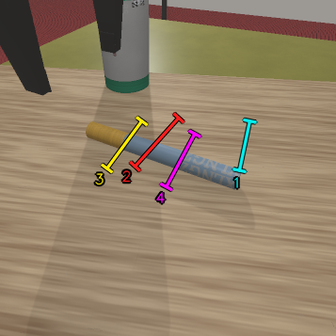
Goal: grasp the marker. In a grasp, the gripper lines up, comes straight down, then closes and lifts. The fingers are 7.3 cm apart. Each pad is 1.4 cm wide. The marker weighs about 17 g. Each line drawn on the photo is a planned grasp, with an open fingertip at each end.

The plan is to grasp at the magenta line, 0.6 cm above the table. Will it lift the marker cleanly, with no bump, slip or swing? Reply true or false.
true
